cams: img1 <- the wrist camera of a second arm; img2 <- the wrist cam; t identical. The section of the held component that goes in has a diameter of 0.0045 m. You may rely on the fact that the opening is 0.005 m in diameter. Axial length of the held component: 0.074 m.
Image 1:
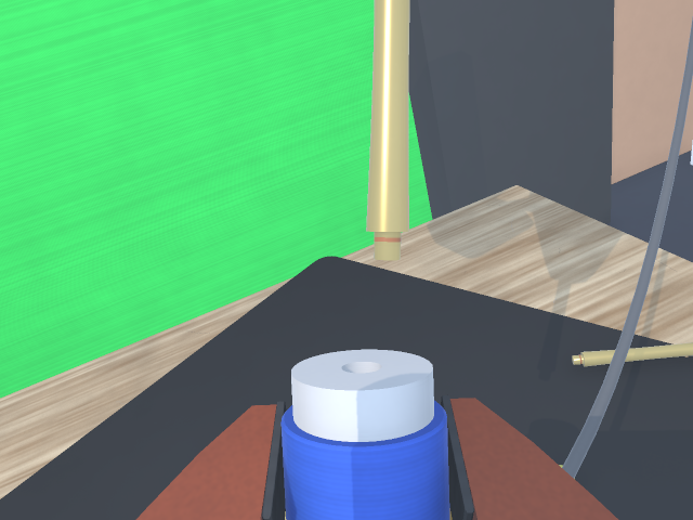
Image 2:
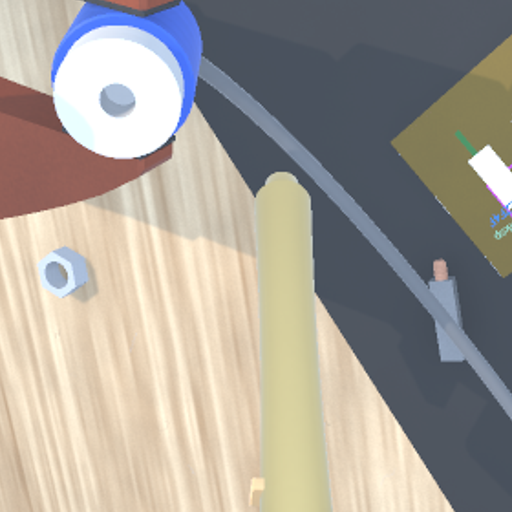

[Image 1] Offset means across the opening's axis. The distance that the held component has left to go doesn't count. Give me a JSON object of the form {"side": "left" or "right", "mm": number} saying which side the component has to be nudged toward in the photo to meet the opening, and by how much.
{"side": "left", "mm": 4}
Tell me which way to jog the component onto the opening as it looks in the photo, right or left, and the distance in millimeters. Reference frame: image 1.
Left, 4 millimeters
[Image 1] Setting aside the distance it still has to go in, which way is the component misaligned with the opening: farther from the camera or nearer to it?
Farther
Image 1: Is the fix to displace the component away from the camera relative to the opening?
No
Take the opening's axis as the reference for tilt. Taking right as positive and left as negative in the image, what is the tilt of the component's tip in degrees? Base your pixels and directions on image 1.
-3.2°
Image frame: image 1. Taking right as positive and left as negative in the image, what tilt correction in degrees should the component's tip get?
3.2°
